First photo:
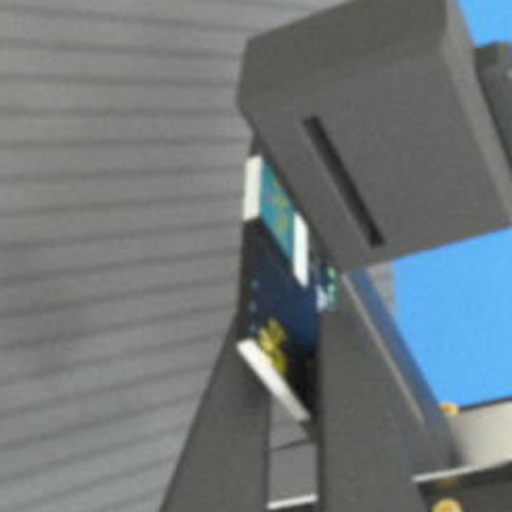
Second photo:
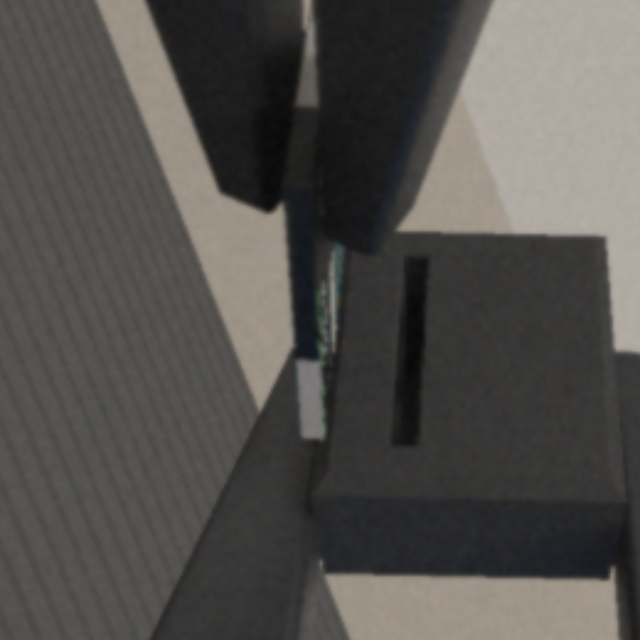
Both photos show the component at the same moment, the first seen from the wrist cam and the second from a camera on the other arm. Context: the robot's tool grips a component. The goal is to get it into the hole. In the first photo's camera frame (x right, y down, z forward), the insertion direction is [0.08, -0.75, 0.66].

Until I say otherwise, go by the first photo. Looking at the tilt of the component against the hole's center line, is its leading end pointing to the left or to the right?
left
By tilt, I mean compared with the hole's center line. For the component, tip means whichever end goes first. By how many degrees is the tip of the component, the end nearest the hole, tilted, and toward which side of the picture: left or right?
3.6° to the left
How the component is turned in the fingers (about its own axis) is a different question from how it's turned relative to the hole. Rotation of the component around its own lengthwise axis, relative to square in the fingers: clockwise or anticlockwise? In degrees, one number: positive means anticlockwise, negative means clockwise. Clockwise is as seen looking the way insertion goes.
25.6
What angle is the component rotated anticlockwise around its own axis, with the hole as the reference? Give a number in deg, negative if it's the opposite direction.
0.2
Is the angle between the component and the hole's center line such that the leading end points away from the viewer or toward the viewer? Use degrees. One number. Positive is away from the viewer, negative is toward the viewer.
0.3
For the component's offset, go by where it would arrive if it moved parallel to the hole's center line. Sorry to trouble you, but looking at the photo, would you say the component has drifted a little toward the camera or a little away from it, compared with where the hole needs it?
away
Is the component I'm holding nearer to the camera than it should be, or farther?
It's farther than it should be.
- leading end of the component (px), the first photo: (292, 219)
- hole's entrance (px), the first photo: (344, 187)
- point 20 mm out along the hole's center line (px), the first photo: (337, 292)
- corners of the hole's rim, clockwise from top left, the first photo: (298, 122), (316, 116), (385, 245), (368, 249)
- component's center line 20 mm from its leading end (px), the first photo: (290, 326)
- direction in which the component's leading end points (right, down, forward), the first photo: [0.02, -0.75, 0.66]
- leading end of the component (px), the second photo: (323, 336)
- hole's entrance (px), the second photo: (409, 343)
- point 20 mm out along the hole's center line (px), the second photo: (403, 194)
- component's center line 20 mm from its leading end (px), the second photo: (317, 187)
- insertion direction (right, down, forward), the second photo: [-0.02, 0.63, 0.78]
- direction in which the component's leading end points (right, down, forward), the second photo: [-0.08, 0.60, 0.79]
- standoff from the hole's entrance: 2 mm
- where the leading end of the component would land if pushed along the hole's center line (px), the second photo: (325, 350)
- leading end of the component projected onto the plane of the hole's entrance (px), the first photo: (293, 209)
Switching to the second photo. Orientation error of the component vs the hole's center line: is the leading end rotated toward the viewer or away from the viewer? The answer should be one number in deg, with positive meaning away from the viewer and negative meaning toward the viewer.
1.9
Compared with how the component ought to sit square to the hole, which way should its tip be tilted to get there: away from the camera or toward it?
Toward it
